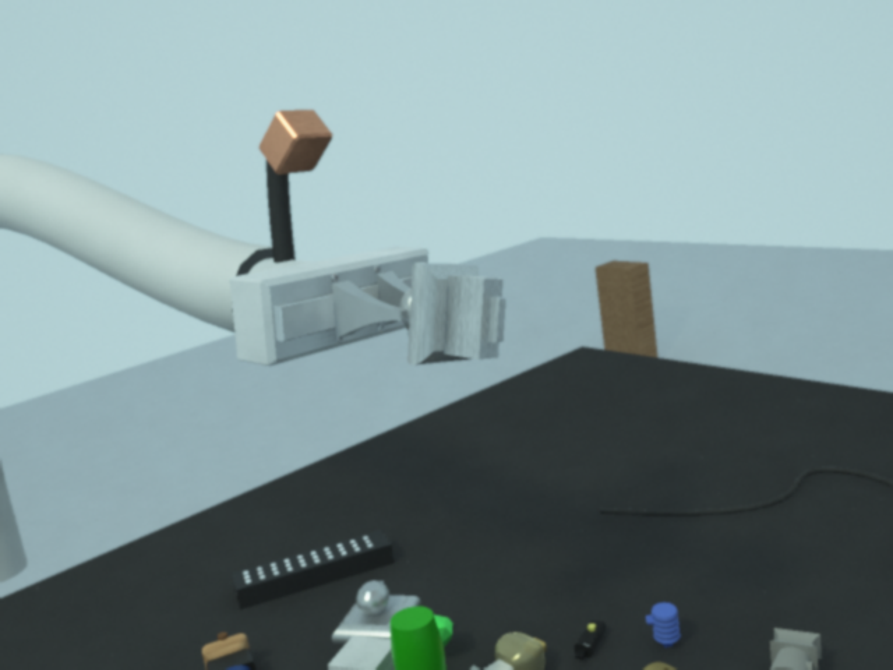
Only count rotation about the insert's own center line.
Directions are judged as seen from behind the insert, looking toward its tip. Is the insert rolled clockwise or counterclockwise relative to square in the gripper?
Counterclockwise
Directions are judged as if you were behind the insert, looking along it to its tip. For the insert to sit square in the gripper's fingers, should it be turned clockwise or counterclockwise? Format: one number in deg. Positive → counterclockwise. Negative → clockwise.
-9
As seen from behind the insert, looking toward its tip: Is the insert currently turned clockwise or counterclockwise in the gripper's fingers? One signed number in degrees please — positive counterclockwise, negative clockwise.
9
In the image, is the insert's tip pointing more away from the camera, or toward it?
Toward
